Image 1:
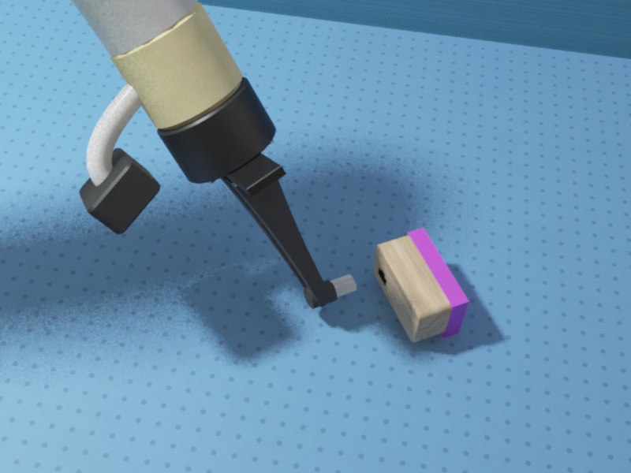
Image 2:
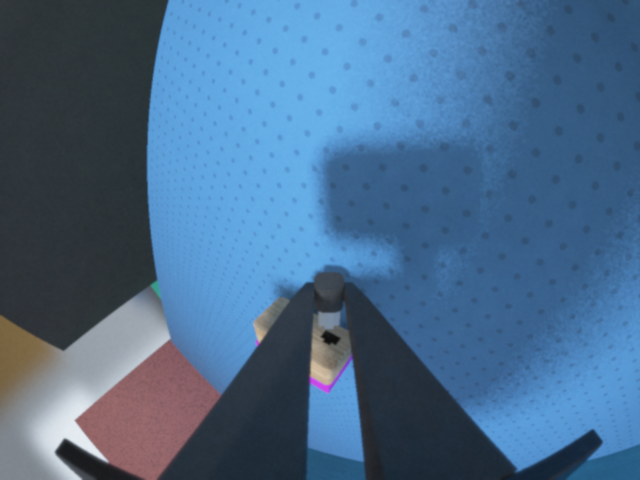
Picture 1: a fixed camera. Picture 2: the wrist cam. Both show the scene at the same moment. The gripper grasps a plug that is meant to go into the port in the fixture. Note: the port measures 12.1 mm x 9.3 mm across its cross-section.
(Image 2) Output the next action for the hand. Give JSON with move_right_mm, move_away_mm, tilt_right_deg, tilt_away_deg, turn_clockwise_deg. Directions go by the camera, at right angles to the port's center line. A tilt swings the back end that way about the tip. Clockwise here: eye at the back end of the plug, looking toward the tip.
{"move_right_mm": 1.9, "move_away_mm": 3.7, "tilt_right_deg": 2, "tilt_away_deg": -1, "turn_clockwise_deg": 33}
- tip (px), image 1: x=352, y=282
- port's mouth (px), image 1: x=382, y=276
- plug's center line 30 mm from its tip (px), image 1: x=311, y=297
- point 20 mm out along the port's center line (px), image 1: x=355, y=285
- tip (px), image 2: x=328, y=321
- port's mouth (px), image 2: x=330, y=337
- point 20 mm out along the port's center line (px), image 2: x=332, y=319
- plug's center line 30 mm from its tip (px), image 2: x=329, y=284
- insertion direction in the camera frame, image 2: [-0.02, 0.81, 0.58]
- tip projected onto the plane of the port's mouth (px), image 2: x=327, y=342
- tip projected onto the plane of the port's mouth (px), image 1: x=382, y=273
